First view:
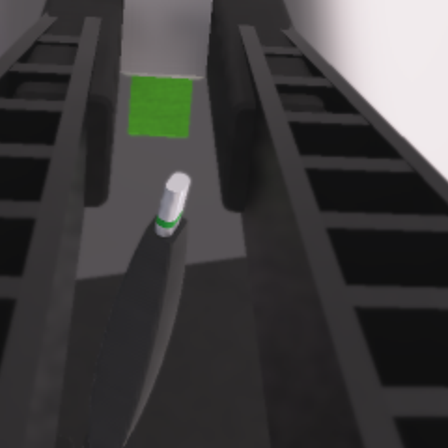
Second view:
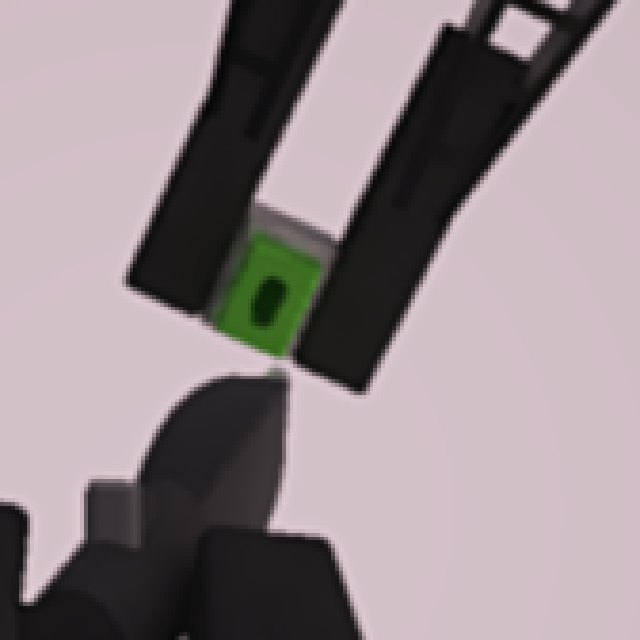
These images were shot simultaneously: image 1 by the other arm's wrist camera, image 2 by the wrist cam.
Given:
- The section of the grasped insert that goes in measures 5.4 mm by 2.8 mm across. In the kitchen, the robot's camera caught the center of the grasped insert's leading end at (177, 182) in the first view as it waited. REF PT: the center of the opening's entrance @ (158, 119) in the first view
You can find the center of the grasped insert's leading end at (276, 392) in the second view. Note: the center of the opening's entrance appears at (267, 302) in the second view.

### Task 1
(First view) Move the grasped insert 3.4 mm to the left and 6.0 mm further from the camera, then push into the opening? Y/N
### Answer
No. That move goes the wrong way. Swing the grasped insert's rear end 8° to the right and 4° nearer to the camera, pivoting on its tip. Roll it 21° clockwise, as seen from its rear end. Move the grasped insert 3.4 mm to the left and 6.0 mm nearer to the camera. Then slide it straight in.
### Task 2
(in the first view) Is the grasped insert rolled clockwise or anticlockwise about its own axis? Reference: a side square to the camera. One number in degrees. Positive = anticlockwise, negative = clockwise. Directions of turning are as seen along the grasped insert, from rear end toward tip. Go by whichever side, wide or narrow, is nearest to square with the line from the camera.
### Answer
13
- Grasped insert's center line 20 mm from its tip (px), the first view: (149, 290)
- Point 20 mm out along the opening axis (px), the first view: (148, 248)
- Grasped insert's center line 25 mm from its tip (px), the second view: (228, 459)
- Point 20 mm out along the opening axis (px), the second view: (266, 337)
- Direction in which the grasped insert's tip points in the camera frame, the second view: [0.21, -0.29, 0.93]
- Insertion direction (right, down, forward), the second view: [0.05, -0.28, 0.96]
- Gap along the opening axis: 12.8 mm
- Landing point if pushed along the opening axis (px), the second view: (276, 366)
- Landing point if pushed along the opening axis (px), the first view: (184, 102)
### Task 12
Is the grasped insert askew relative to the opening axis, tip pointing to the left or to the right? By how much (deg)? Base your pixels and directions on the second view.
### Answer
Right, 9°
